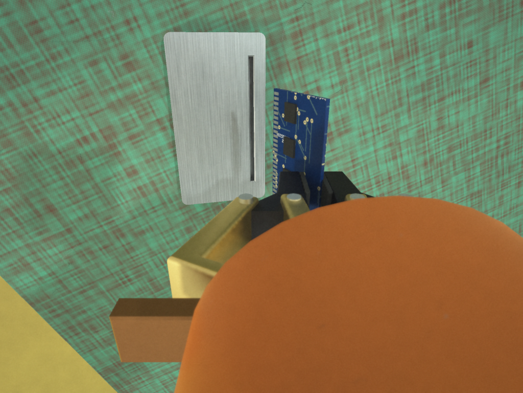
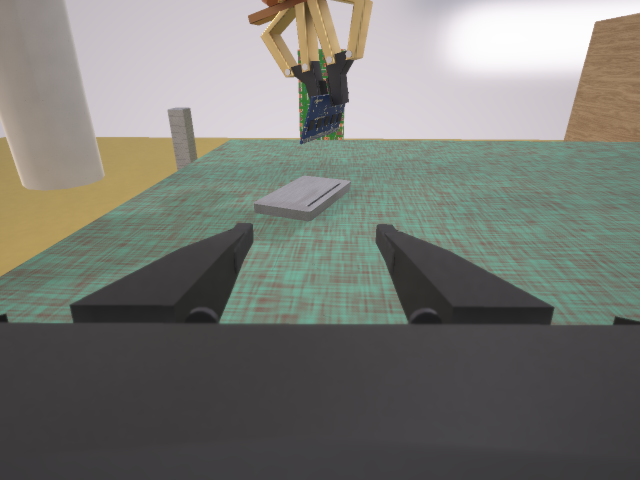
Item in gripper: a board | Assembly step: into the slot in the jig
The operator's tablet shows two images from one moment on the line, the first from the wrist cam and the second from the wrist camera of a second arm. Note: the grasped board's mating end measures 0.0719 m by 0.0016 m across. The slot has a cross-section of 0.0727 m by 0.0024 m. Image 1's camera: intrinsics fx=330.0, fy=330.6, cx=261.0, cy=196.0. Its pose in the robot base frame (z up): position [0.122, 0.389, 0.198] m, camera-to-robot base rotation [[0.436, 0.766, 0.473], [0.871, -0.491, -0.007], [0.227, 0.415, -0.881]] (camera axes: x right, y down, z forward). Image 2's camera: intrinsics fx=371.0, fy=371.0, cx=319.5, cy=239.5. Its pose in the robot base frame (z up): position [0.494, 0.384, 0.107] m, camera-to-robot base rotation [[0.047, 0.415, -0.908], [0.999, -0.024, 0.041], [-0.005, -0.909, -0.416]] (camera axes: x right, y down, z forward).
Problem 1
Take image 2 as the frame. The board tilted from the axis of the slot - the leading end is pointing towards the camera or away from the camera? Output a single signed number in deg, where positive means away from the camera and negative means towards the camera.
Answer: 7

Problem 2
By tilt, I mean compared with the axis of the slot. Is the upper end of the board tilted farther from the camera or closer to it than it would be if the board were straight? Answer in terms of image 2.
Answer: closer

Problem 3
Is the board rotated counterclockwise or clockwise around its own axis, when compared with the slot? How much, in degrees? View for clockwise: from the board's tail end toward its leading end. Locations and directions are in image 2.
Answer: 0°

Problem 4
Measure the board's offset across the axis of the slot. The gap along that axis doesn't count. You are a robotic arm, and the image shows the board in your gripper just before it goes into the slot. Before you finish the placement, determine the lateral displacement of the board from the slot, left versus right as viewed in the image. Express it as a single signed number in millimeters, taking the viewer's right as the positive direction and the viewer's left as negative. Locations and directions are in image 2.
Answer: -4.0 mm

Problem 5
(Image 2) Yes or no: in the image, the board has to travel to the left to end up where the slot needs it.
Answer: No

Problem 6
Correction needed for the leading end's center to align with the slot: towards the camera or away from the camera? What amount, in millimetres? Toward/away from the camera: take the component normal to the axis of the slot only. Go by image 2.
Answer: 9.0 mm away

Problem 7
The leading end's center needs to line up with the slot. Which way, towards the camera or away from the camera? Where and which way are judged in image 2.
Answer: away

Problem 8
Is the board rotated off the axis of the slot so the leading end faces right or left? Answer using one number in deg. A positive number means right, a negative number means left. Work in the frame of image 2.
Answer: -16

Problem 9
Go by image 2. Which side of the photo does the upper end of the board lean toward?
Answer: The right.
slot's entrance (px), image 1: x=252, y=123
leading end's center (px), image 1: x=273, y=168
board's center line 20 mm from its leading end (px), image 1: x=299, y=183
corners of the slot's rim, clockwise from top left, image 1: x=249, y=57, x=253, y=57, x=254, y=179, x=250, y=180
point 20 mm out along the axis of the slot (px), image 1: x=259, y=132
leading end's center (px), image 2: x=320, y=136
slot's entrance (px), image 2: x=325, y=193
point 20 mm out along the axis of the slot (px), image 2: x=325, y=171
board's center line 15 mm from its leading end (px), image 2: x=325, y=118
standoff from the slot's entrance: 50.2 mm
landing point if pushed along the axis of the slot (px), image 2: x=320, y=196
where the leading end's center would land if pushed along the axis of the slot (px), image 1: x=252, y=140
